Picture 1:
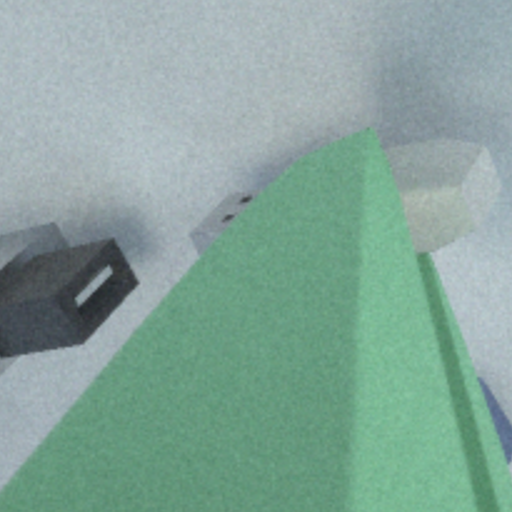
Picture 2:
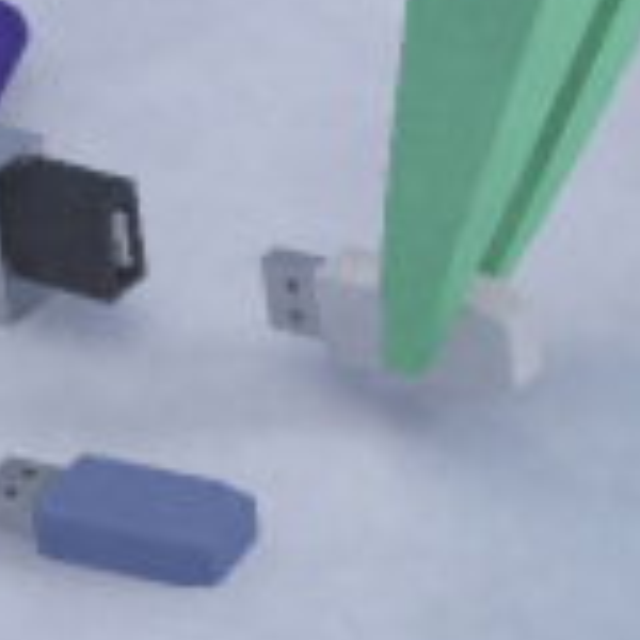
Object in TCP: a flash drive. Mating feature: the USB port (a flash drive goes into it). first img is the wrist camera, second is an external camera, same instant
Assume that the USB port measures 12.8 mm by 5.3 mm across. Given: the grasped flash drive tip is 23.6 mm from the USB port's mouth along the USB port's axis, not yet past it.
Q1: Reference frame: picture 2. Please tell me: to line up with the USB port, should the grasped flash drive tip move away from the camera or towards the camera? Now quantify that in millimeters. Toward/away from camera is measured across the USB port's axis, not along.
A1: 6.2 mm towards

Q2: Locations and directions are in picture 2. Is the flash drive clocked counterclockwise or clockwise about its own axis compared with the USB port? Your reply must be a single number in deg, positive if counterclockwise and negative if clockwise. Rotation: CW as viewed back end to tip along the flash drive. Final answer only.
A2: 0

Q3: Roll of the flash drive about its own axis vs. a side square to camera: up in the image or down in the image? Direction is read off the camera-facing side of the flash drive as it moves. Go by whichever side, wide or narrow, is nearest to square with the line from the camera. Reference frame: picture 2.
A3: down

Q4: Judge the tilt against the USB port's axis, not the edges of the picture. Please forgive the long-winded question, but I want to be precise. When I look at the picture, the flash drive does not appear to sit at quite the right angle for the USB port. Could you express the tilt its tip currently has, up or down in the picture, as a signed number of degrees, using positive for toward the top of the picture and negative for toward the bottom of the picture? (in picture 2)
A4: -2°

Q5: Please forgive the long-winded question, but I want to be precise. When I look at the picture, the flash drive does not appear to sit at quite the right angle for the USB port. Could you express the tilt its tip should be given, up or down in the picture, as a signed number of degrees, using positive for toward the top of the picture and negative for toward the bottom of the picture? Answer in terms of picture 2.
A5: +2°

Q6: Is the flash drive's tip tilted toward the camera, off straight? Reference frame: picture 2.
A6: No.

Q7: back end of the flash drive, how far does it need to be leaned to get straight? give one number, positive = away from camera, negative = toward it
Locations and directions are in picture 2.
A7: +4°
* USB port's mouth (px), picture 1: (100, 288)
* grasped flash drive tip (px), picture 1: (214, 225)
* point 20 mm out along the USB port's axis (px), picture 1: (196, 269)
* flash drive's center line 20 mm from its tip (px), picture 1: (321, 210)
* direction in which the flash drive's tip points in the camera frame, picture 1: [-0.85, 0.14, 0.50]
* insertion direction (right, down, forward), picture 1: [-0.86, 0.20, 0.46]
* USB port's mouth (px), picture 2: (125, 243)
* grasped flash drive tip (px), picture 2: (272, 287)
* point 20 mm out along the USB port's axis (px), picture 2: (232, 272)
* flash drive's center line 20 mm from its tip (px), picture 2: (380, 312)
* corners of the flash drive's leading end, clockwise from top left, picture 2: (257, 258), (276, 245), (287, 315), (269, 328)
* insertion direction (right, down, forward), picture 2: [-0.79, -0.22, 0.58]
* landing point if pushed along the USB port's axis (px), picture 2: (145, 252)
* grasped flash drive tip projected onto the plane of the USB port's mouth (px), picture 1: (100, 251)

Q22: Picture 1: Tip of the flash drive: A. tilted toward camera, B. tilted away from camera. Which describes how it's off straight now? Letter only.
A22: B

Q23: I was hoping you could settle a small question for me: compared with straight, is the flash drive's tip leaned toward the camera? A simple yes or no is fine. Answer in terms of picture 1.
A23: No
